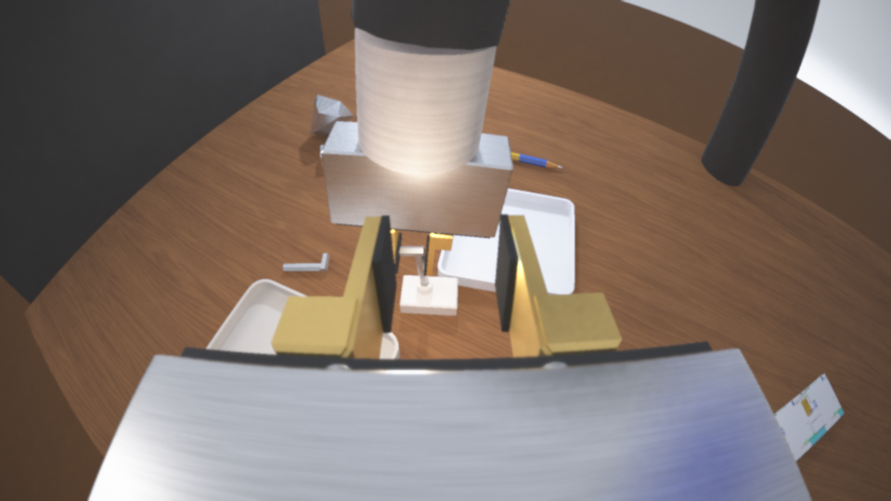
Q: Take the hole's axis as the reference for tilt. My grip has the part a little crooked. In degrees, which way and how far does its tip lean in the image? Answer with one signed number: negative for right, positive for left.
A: -5°
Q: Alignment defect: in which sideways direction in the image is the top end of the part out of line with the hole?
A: Left
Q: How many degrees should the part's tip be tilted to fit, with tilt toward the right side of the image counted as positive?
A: -5°
